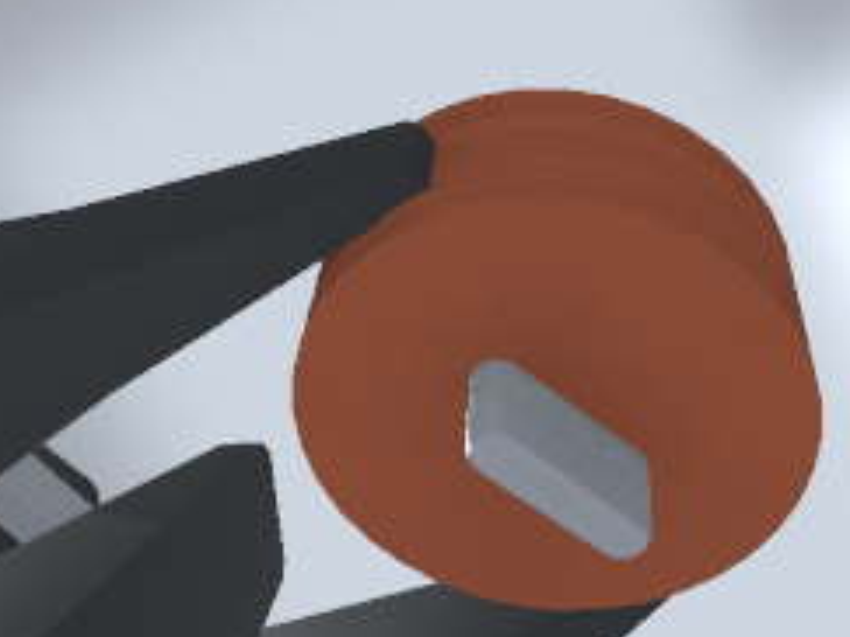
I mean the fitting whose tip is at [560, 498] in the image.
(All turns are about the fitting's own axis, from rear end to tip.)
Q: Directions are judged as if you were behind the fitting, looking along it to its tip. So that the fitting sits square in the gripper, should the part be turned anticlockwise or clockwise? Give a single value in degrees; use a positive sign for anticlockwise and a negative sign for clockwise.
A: +14.4

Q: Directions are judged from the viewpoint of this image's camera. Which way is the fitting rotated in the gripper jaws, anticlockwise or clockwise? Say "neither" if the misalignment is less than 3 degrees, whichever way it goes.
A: anticlockwise
